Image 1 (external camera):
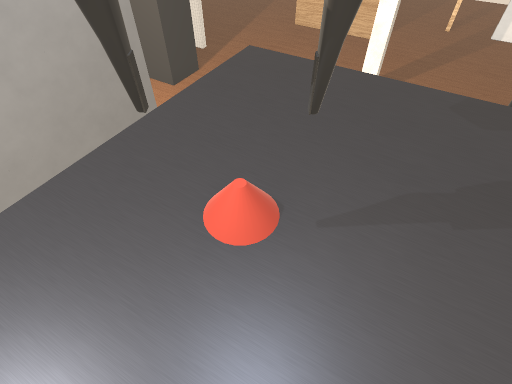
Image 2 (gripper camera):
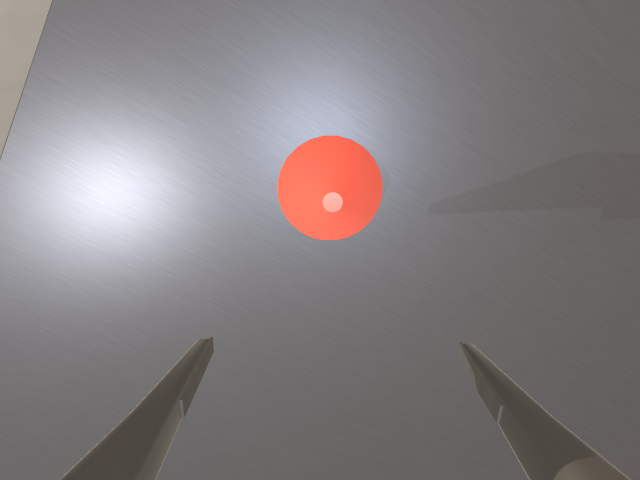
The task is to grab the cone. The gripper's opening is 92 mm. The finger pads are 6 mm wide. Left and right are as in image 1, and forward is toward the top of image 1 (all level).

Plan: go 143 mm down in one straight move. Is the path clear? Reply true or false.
false
